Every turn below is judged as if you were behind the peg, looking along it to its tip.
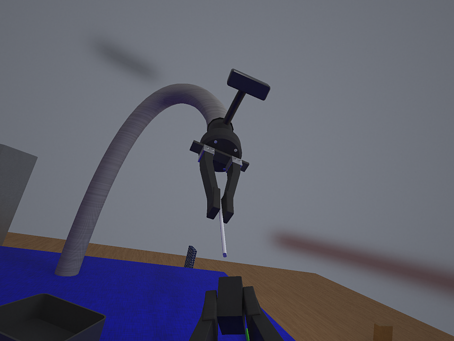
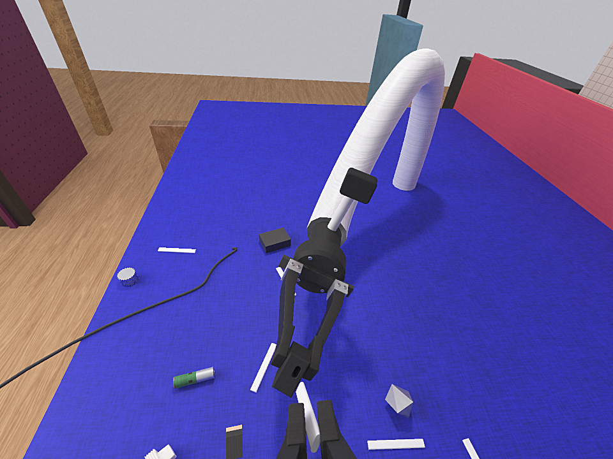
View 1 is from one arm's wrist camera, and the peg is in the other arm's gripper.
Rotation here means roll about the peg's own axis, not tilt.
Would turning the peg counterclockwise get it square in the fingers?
Yes
